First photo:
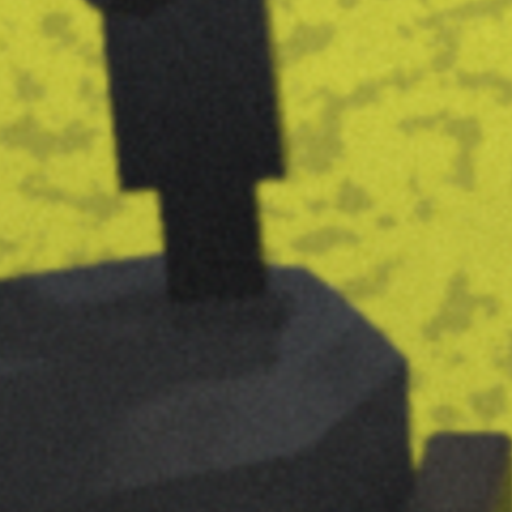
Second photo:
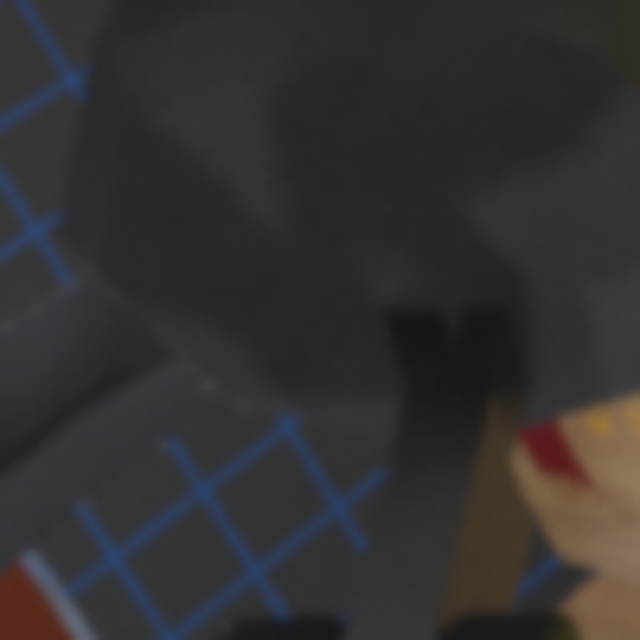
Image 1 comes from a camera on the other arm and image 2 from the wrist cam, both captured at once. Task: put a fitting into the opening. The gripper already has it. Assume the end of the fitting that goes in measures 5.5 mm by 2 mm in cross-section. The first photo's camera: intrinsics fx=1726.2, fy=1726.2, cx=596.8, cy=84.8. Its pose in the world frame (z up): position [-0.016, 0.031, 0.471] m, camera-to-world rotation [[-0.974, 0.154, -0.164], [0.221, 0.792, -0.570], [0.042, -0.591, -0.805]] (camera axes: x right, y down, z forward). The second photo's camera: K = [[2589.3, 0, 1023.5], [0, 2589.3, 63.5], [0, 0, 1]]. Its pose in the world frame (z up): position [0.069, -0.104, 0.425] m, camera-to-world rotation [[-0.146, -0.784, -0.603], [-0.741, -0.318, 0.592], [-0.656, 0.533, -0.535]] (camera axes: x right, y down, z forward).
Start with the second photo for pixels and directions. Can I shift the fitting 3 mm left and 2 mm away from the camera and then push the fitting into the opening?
No. Turn the fitting 2 degrees clockwise, as seen from its tail end. Then make that move, and push it straight in.
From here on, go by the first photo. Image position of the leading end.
(220,294)
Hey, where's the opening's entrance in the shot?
(227,320)
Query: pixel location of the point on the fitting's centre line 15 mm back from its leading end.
(190,35)
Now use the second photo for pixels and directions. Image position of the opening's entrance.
(424,354)
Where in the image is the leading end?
(497,346)
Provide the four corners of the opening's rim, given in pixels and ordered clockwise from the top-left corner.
(382,309), (442,309), (465,397), (407,397)
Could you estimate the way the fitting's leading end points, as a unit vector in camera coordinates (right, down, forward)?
[0.02, -0.65, 0.76]
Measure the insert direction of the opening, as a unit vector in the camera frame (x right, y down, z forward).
[0.01, -0.68, 0.73]
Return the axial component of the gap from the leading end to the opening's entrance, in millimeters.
0 mm
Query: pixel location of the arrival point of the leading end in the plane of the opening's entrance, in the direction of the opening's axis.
(498,342)
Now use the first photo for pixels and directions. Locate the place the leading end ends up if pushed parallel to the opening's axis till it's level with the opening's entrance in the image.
(220,298)
